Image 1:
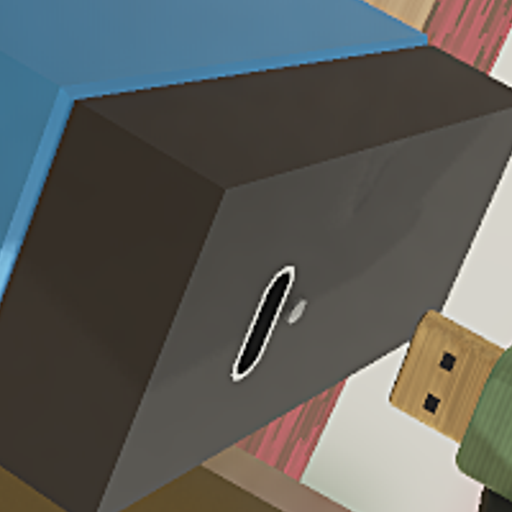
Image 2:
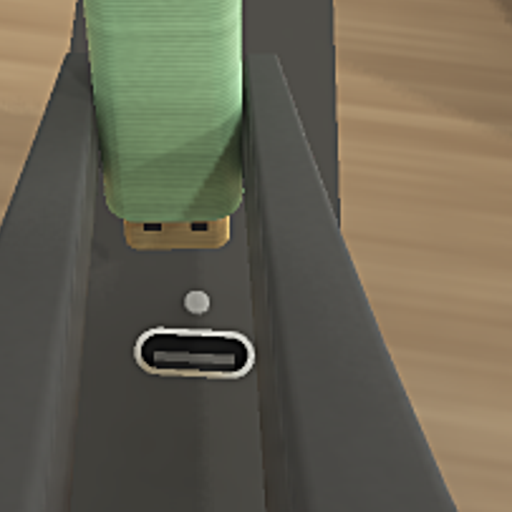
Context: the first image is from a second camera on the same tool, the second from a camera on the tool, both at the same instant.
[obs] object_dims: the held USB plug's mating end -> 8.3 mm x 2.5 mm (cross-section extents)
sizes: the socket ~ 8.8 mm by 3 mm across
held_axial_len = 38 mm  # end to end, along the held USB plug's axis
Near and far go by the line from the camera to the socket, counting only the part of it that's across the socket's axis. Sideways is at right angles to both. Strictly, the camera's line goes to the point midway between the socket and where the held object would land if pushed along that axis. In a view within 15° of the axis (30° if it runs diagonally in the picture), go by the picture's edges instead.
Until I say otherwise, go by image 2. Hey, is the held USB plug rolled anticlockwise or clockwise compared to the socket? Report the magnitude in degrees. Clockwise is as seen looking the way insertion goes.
Anticlockwise, 3 degrees
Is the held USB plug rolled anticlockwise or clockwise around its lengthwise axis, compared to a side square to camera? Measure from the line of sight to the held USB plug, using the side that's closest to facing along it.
Clockwise
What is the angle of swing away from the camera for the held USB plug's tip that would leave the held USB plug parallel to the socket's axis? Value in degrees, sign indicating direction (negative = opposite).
1
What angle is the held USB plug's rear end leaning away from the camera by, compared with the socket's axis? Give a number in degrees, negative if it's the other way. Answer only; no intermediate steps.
1
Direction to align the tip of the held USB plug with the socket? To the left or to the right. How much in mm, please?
Right, 1.4 mm
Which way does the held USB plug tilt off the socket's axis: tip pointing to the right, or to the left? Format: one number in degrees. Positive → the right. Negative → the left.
2
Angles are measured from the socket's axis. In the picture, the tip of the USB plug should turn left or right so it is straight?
left
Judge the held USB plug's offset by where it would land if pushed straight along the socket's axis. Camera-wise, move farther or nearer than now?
Nearer
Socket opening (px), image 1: (263, 323)
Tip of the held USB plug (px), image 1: (409, 356)
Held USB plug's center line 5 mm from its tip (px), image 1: (466, 387)
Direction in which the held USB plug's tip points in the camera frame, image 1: [-0.87, -0.42, 0.24]
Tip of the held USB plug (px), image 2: (177, 236)
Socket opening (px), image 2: (194, 353)
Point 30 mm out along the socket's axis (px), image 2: (196, 135)
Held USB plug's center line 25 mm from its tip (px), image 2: (165, 31)
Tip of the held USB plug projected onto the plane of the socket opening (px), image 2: (178, 301)
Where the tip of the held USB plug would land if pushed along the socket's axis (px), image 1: (301, 290)
